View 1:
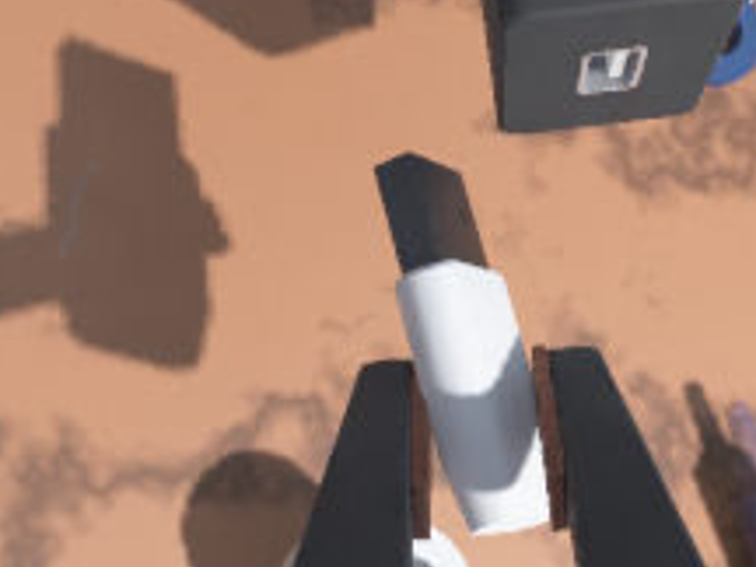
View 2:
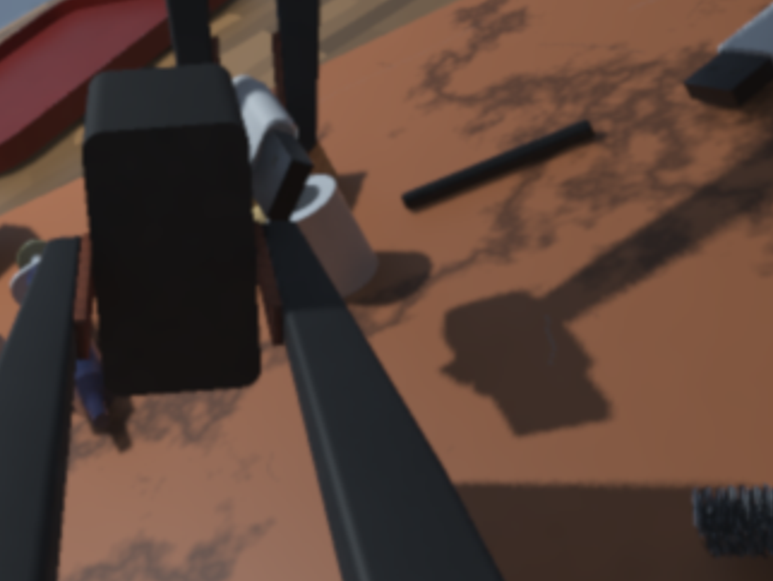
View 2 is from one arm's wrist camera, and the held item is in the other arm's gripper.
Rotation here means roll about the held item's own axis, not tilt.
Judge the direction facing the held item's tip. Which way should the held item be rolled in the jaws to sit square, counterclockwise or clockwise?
Counterclockwise
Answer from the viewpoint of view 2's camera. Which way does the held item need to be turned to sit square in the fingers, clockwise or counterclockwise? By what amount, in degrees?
Counterclockwise, 25°
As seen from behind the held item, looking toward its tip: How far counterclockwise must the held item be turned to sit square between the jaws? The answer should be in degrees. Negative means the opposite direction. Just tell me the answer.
-25
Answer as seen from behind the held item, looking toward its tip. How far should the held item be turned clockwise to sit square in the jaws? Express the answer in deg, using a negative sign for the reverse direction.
+25
